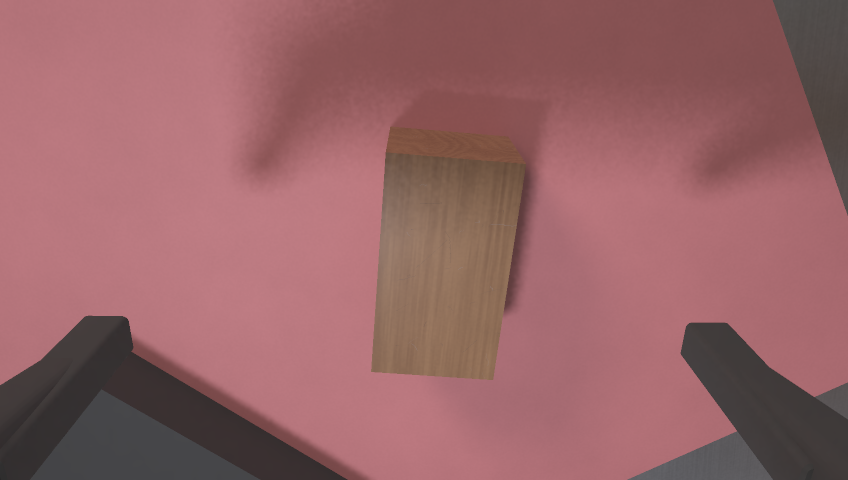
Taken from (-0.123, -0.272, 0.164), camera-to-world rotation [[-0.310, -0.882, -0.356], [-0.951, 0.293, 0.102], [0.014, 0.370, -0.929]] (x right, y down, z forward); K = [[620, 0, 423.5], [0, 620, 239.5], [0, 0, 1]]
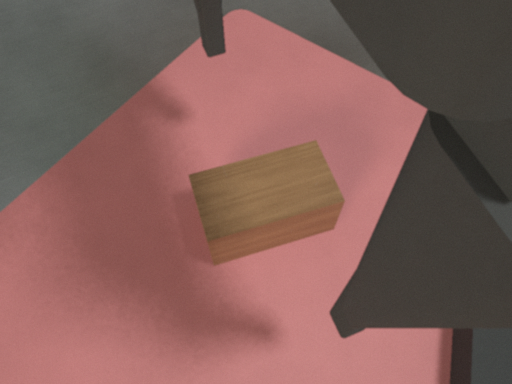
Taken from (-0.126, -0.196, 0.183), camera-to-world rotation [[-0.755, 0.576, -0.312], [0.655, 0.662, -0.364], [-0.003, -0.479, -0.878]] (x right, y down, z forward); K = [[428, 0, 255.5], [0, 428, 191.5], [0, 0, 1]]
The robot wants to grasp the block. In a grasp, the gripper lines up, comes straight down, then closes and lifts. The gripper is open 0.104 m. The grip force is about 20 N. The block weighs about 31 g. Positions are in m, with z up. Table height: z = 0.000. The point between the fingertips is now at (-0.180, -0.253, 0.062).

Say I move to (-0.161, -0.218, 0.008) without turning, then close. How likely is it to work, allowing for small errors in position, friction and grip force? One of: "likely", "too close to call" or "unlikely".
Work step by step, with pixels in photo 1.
Open fingertips: (63, 205) and (459, 211)
Their height above the table: 0.008 m
Way in: a finger hits the block at (496, 226).
Answer: unlikely

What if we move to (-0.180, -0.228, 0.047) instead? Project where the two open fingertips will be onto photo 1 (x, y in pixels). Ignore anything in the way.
(55, 330) and (540, 335)

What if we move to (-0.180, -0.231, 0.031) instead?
(104, 291) and (539, 296)

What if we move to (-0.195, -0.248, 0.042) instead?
(182, 348) and (637, 353)

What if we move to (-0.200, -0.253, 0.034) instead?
(219, 342) and (649, 346)
